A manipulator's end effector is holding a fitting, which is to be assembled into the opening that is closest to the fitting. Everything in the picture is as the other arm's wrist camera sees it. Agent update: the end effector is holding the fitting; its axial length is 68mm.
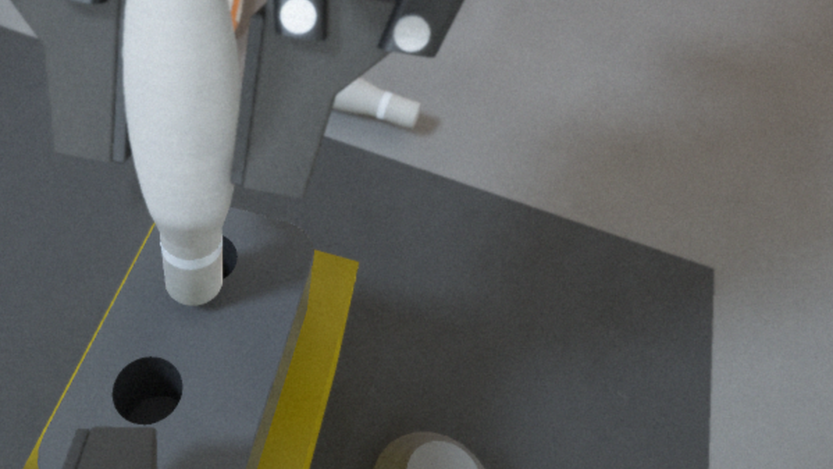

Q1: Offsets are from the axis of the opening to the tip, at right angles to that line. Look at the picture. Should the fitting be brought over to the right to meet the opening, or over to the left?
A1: right
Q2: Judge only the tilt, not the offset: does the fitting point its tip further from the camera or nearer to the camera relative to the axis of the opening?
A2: Nearer
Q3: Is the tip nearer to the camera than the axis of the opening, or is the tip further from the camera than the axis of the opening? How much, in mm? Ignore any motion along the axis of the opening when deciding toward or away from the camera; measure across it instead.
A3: 7.5 mm nearer
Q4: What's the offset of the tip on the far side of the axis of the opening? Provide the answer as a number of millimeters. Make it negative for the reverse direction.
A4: -7.5
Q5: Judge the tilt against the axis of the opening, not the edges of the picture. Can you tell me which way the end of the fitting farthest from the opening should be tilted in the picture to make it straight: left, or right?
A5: Left
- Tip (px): (194, 282)
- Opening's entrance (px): (207, 257)
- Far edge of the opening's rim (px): (204, 232)
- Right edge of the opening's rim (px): (237, 253)
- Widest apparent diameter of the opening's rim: 61 px
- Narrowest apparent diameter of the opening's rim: 51 px
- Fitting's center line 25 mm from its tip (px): (189, 198)
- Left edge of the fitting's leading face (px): (167, 285)
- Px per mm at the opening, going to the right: 4.8
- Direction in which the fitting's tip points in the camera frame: [-0.04, 0.71, 0.71]
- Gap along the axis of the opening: 3.0 mm
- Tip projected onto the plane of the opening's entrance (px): (195, 290)
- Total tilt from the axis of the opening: 4°
